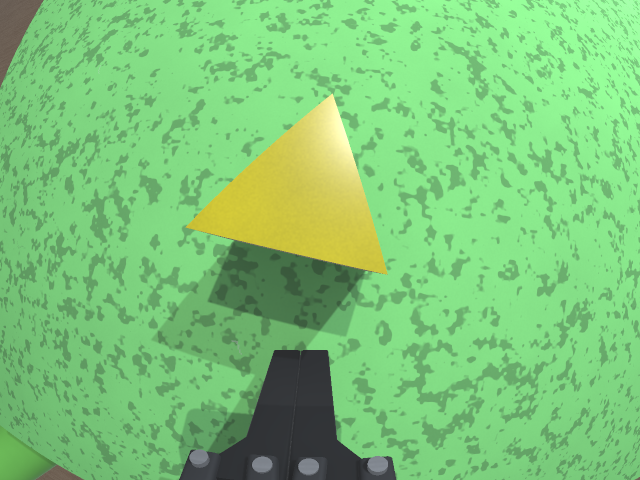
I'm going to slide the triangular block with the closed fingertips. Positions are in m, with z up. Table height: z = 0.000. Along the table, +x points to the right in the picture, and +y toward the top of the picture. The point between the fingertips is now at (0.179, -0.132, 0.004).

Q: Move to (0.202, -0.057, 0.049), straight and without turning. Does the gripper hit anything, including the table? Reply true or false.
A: true

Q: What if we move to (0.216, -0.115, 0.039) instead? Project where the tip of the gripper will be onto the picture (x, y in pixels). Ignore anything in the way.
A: (436, 354)

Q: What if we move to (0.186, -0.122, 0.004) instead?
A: (322, 349)
